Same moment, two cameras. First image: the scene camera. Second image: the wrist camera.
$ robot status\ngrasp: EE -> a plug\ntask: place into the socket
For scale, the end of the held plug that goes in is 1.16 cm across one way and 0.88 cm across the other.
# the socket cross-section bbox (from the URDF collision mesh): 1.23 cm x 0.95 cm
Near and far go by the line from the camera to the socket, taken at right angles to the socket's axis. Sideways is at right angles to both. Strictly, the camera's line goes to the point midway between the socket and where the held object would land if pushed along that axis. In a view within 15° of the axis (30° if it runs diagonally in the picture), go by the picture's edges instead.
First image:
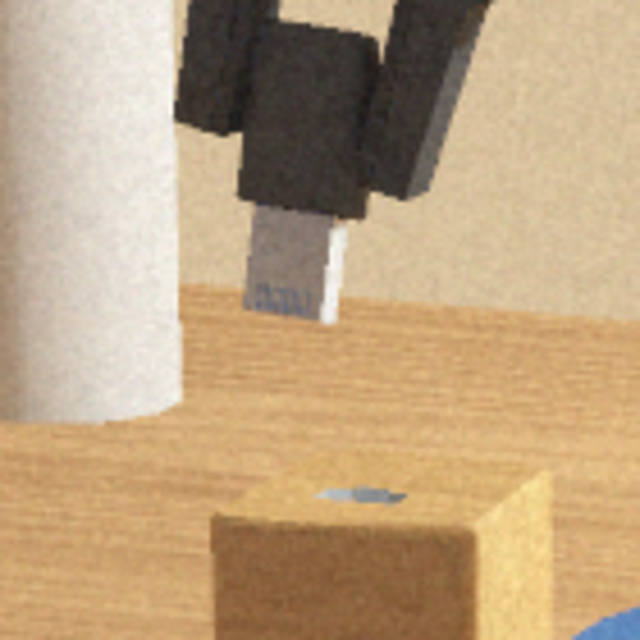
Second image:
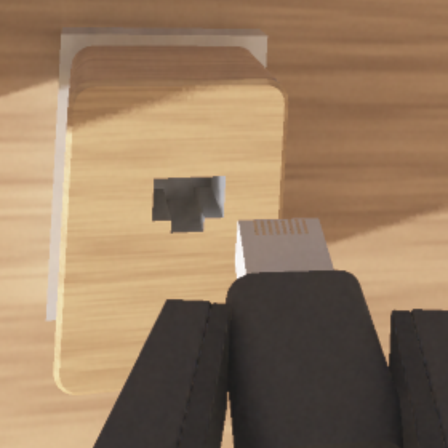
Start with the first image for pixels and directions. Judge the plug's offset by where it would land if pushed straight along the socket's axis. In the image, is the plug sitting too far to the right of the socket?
No
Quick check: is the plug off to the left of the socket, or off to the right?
It's off to the left.
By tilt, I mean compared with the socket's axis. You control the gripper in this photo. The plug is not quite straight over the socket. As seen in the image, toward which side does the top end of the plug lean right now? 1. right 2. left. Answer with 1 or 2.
1
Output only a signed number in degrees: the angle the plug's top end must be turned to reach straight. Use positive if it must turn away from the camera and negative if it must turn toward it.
-9
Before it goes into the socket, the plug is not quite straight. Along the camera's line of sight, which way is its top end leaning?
Away from the camera
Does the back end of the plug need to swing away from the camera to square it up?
No
